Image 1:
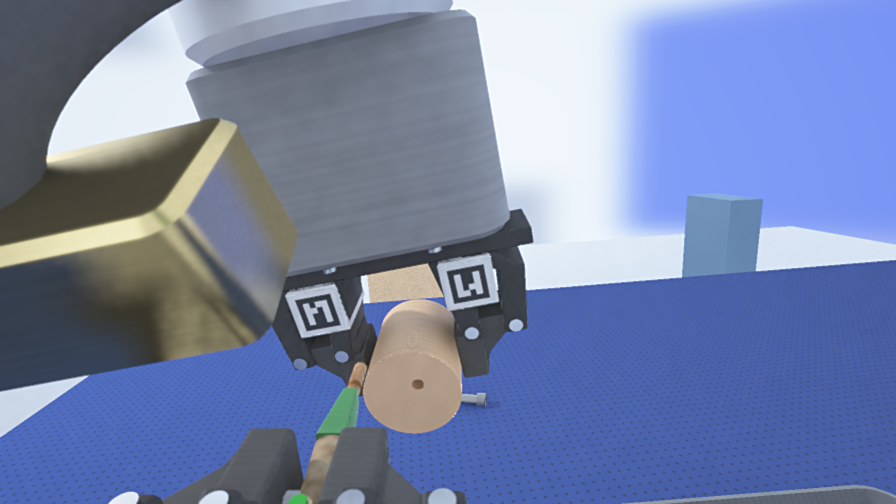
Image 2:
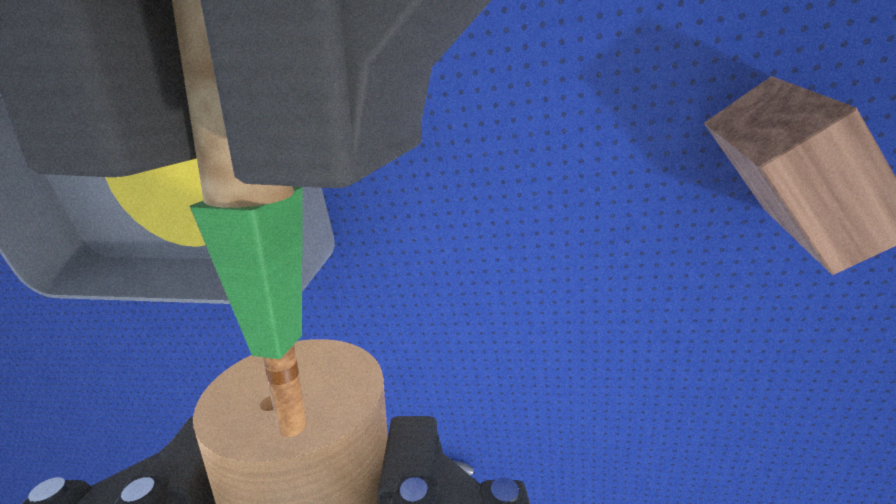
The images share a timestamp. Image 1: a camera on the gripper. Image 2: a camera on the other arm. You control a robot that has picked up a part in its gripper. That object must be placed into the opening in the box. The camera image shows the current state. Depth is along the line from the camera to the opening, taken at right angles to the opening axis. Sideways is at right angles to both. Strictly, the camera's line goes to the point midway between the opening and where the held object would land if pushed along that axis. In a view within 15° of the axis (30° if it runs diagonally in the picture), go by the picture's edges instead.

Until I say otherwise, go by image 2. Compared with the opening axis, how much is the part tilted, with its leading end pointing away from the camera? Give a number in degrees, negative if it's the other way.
0
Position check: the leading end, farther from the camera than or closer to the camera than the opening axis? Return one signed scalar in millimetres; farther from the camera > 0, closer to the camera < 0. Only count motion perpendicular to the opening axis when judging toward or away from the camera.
-21
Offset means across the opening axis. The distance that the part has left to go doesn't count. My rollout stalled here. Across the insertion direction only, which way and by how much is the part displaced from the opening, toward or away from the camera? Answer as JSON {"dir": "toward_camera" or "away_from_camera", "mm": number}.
{"dir": "toward_camera", "mm": 21}
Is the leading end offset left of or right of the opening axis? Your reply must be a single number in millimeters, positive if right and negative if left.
2
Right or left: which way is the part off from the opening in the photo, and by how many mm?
Right, 2 mm
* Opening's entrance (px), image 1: (417, 384)
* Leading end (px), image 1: (360, 367)
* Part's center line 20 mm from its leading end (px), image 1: (344, 416)
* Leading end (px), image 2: (292, 426)
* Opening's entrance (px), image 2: (272, 402)
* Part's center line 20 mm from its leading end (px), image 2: (266, 286)
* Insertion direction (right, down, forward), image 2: [0.00, 0.93, 0.38]
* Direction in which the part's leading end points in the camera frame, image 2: [0.00, 0.93, 0.38]
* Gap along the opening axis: 12 mm
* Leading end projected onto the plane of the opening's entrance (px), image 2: (304, 494)
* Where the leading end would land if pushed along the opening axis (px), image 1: (368, 344)
